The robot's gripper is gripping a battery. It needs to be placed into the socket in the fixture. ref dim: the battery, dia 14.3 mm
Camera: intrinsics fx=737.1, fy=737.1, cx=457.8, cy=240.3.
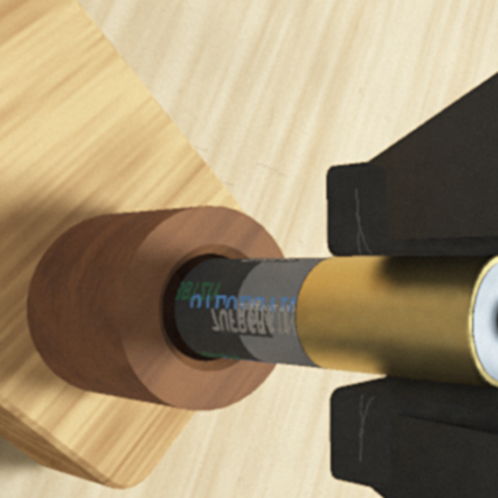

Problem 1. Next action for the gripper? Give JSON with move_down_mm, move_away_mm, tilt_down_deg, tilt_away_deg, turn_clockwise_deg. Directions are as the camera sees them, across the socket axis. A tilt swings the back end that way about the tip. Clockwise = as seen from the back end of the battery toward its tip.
{"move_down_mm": 0.0, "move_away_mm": 0.0, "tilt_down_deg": 0, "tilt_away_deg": 0, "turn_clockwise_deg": 0}

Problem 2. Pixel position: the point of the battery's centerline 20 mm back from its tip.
(312, 311)

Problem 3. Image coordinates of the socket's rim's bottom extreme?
(212, 362)

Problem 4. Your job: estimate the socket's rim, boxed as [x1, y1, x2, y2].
[167, 253, 259, 362]

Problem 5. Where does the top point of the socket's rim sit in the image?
(220, 253)

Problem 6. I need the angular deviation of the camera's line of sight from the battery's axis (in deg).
36

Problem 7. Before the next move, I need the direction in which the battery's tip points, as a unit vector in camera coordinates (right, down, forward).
[-0.81, 0.02, 0.58]

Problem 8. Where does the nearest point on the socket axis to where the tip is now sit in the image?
(217, 307)

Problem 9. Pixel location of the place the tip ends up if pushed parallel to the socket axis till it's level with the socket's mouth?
(216, 307)

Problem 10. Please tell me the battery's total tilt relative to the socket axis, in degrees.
0
